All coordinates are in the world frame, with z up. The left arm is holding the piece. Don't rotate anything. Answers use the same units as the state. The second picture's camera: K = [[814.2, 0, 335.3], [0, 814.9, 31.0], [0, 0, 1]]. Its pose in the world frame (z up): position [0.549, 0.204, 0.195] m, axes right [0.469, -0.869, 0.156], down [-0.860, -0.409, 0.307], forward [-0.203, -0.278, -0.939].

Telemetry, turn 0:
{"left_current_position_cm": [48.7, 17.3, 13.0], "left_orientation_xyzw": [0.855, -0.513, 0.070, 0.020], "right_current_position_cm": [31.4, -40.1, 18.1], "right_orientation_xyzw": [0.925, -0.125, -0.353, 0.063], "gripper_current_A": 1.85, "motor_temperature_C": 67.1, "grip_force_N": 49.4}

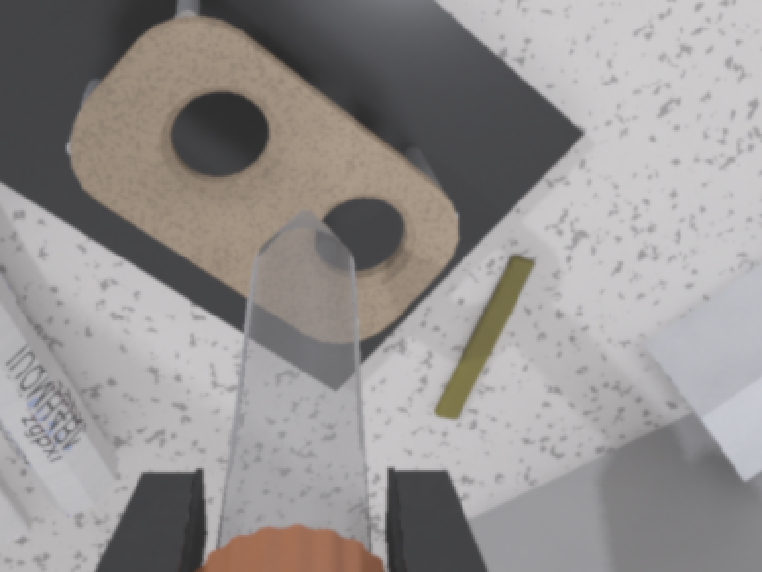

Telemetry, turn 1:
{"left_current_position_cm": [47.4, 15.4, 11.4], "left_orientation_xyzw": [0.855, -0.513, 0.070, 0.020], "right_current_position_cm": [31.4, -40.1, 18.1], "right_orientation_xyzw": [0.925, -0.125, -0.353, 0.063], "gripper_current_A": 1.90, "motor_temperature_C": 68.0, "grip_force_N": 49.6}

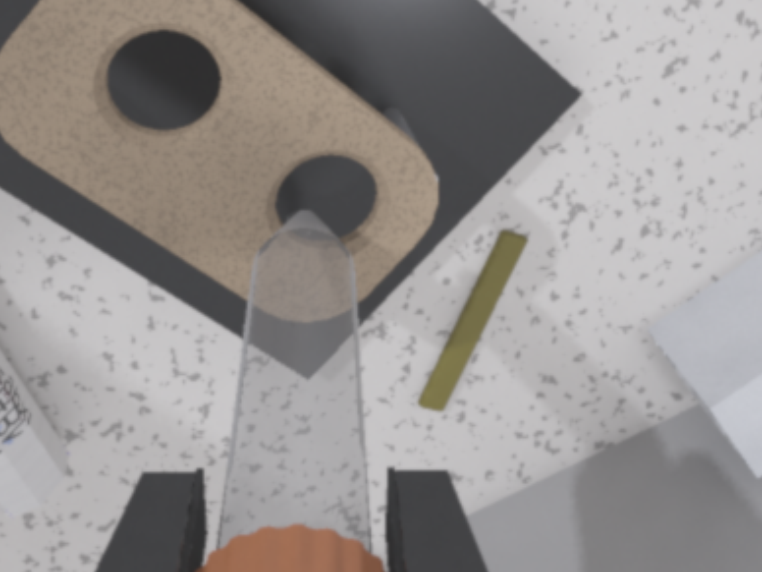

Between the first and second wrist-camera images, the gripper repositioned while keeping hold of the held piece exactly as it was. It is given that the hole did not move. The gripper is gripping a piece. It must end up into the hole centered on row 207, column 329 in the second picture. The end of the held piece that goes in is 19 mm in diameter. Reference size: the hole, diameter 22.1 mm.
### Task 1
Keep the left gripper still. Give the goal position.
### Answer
[47.4, 15.4, 11.4]

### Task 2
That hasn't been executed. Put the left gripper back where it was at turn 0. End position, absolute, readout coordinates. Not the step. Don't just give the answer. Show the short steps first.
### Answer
Now at [47.4, 15.4, 11.4]
Move by [1.3, 1.9, 1.6]
x: 47.4 + 1.3 = 48.7
y: 15.4 + 1.9 = 17.3
z: 11.4 + 1.6 = 13.0
Final answer: [48.7, 17.3, 13.0]

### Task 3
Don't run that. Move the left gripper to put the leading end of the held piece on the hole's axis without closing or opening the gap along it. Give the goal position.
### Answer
[47.8, 15.0, 11.4]

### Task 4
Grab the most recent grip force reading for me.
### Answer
49.6 N
